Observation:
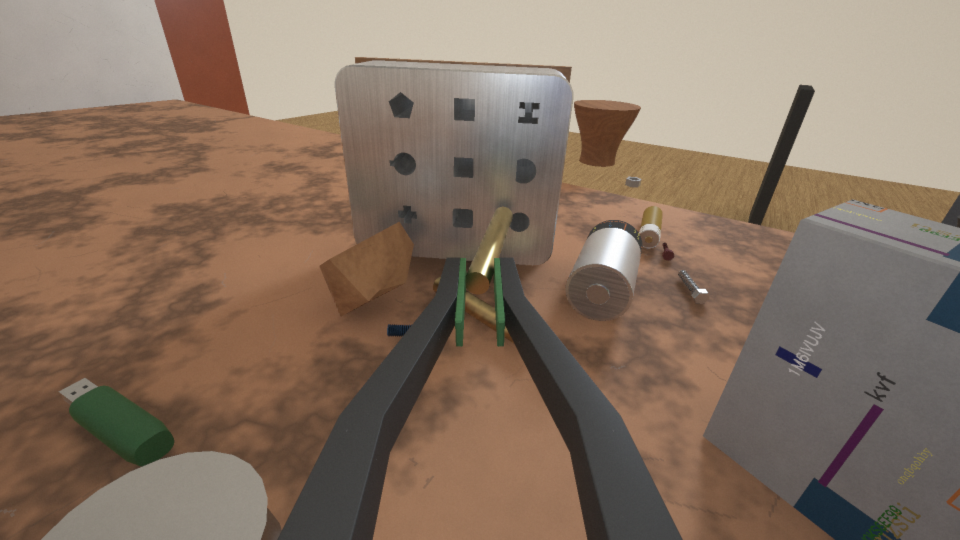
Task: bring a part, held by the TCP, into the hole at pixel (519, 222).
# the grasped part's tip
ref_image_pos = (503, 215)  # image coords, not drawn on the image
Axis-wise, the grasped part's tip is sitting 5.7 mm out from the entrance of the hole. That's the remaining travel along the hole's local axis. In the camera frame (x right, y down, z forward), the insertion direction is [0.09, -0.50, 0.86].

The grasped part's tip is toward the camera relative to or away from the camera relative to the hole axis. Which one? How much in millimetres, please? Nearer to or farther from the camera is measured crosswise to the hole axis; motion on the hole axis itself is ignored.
toward, 5.7 mm
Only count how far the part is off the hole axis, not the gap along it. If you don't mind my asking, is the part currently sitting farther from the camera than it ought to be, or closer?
closer
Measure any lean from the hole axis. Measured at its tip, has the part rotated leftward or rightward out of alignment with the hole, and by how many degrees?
Rightward, 6°
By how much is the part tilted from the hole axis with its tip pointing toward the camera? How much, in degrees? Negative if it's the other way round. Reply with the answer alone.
0
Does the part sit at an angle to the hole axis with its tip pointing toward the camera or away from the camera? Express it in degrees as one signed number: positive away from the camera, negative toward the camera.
0
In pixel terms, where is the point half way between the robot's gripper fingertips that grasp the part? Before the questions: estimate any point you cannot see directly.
(480, 268)
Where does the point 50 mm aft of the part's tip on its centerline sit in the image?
(485, 260)
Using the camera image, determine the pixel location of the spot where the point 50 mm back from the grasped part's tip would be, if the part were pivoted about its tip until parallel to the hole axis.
(498, 261)
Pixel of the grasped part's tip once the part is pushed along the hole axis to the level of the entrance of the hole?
(503, 211)
